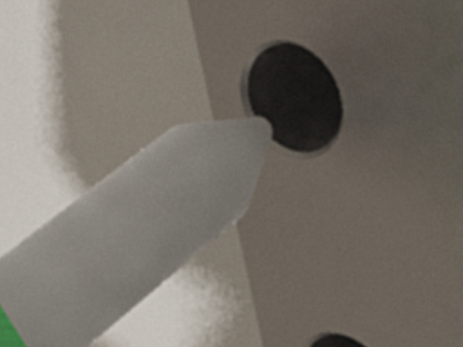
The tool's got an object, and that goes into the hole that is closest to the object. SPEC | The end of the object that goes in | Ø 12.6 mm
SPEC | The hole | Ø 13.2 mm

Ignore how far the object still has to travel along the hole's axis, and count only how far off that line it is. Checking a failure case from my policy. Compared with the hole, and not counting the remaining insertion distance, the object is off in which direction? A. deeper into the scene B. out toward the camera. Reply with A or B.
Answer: A
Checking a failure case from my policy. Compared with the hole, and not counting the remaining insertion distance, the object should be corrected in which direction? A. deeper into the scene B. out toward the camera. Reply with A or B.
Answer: B
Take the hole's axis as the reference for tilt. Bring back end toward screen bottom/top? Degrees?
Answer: Toward screen top, 7°
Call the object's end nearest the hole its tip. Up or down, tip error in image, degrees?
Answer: Up 7°
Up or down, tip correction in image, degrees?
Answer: Down 7°
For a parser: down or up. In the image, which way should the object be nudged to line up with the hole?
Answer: up
